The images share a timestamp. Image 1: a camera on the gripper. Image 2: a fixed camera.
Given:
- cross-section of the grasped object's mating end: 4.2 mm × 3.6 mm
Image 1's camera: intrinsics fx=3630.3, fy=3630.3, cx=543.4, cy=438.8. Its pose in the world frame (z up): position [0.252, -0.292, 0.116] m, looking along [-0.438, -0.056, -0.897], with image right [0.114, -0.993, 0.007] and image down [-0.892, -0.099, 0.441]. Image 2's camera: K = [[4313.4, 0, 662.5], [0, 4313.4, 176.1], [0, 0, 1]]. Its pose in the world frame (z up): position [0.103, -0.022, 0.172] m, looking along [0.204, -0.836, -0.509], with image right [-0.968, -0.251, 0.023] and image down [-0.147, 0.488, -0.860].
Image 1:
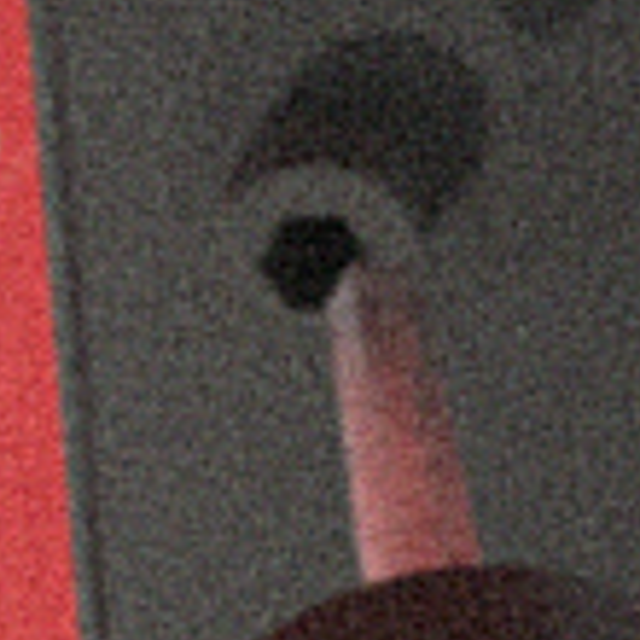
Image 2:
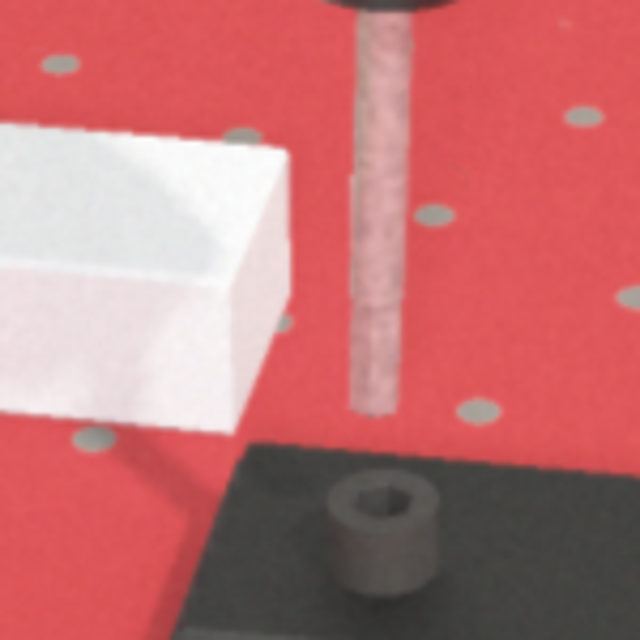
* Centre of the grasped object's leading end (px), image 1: x=377, y=302
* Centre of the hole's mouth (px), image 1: x=316, y=263
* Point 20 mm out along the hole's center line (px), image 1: x=290, y=475
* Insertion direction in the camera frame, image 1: [-0.01, -0.44, 0.90]
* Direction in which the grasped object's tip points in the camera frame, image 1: [-0.11, -0.45, 0.88]
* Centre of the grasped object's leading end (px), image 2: x=373, y=407
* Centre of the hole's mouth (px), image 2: x=383, y=500
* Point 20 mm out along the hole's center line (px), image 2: x=380, y=287
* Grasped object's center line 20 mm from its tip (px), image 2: x=380, y=178
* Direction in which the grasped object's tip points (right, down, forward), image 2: [-0.05, 0.91, 0.42]
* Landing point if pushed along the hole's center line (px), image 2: x=374, y=479
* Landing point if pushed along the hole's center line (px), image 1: x=382, y=236
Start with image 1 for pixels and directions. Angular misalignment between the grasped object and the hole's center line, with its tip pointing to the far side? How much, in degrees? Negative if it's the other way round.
0
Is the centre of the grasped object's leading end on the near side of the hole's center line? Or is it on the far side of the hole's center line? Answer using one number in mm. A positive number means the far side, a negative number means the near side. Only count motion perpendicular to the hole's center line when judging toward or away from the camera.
-1.6
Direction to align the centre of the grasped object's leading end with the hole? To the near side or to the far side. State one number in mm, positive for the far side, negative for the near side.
1.6
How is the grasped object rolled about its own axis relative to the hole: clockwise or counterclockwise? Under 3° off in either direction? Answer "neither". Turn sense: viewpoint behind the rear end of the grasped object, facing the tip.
neither
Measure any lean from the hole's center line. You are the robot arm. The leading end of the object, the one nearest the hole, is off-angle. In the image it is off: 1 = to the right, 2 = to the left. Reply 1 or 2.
2
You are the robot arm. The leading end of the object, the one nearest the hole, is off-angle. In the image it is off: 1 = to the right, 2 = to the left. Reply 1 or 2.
2
